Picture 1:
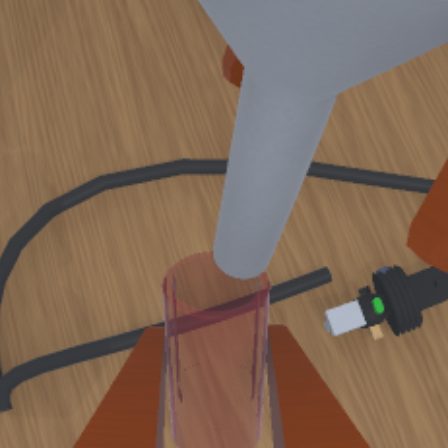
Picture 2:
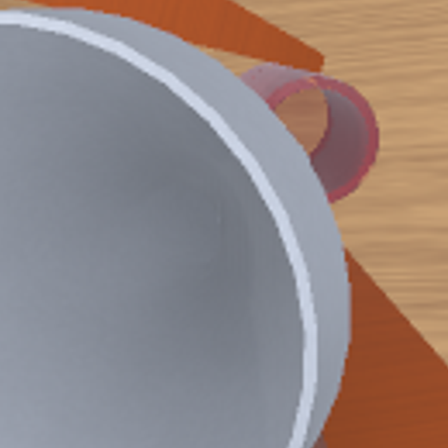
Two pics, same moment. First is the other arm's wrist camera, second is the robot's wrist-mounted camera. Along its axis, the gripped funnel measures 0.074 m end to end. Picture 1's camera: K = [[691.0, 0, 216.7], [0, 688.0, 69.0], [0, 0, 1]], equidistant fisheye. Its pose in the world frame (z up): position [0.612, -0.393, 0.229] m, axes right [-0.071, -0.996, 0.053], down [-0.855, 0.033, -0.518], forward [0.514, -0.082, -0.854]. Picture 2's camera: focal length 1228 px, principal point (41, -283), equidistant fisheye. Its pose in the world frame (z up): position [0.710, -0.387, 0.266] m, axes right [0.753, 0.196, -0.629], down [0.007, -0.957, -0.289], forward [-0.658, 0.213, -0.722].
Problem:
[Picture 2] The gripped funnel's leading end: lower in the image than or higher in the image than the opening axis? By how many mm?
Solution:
lower, 2.0 mm
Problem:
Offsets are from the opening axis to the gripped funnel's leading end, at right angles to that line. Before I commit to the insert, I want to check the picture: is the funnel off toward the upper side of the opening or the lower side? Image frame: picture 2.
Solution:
It's off toward the lower side in the picture.
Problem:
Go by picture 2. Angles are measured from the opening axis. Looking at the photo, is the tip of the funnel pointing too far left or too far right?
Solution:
It's pointing too far right.
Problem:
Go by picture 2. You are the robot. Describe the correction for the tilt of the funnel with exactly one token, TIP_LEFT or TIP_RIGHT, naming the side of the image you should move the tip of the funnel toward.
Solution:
TIP_LEFT
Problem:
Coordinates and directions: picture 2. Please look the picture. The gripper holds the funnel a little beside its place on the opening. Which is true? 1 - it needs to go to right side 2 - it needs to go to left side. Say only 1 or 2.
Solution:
1
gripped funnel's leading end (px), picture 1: (241, 253)
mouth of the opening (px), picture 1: (216, 281)
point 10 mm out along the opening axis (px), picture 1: (216, 232)
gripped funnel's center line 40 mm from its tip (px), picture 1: (299, 51)
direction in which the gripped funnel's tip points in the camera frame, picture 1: [-0.12, 0.72, 0.68]
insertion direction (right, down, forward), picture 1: [0.00, 0.93, 0.38]
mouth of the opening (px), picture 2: (315, 142)
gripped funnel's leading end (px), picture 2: (277, 169)
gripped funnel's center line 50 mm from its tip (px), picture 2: (126, 257)
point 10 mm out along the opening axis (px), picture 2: (328, 151)
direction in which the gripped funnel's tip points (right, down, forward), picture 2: [0.43, 0.19, 0.88]
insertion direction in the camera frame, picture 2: [0.05, 0.23, 0.97]
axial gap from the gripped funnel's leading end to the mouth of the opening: 9.9 mm
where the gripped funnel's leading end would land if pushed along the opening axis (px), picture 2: (266, 159)
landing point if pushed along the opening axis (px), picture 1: (240, 304)
